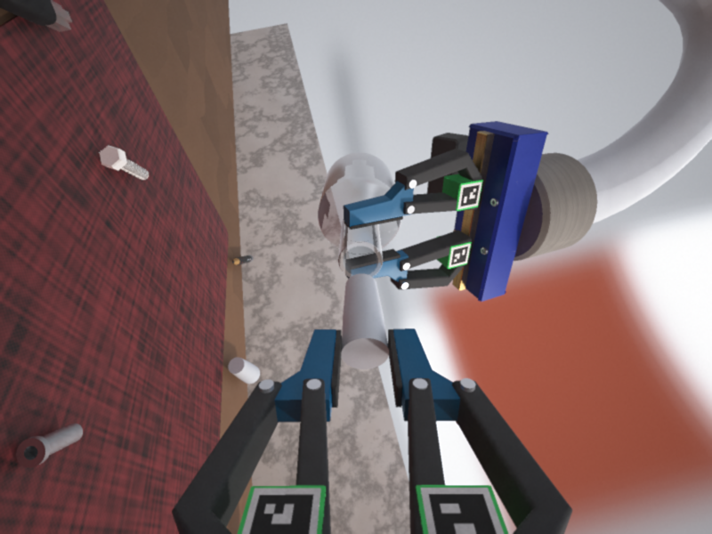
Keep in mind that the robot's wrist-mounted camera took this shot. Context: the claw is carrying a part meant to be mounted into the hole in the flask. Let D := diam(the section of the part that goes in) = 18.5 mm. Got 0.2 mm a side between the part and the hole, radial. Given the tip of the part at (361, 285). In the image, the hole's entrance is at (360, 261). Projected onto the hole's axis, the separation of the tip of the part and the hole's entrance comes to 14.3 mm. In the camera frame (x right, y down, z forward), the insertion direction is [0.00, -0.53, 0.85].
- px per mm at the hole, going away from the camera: 1.6
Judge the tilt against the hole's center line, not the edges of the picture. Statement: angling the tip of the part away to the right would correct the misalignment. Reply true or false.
true
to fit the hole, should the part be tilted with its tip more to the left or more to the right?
right
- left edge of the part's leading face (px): (345, 286)
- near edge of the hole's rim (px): (360, 246)
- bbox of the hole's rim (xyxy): [343, 246, 378, 276]
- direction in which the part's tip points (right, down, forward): [-0.03, -0.60, 0.80]
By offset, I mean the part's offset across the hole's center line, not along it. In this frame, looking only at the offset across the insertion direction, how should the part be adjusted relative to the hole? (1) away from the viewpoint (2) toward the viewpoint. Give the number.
2
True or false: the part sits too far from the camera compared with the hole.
True
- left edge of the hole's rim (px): (343, 261)
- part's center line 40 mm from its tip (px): (364, 347)
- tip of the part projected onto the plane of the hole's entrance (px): (360, 270)
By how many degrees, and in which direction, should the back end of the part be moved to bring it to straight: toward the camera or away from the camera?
5°, toward the camera
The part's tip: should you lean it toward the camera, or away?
away
